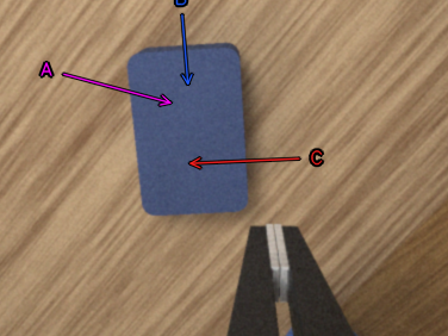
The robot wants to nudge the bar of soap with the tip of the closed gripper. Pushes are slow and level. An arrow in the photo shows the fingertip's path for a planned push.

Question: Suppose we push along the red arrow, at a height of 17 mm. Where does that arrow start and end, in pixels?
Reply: From (299, 158) to (190, 163)

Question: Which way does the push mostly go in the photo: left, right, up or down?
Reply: left

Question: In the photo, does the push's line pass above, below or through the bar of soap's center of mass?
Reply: Below it

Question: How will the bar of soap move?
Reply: It slides, and turns clockwise by about 30° (seen from above).
